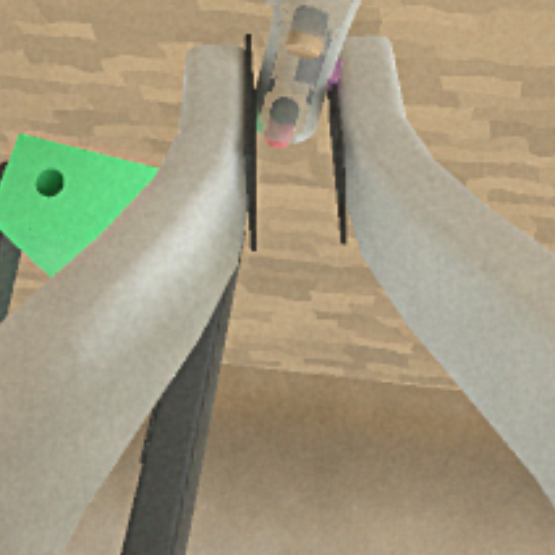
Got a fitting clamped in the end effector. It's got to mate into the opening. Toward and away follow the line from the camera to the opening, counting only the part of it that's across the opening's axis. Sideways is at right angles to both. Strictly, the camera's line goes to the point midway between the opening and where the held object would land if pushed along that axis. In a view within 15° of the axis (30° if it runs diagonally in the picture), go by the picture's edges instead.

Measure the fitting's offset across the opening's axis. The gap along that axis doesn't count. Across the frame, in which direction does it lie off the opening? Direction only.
right

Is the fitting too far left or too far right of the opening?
right

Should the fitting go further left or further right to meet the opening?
left

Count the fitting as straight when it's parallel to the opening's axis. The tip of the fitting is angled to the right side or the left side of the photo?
It is angled to the left side.

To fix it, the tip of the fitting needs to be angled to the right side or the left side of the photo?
It needs to be angled to the right side.

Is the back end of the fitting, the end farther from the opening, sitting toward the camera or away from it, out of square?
Toward the camera

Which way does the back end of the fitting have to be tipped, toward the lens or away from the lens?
Away from the lens
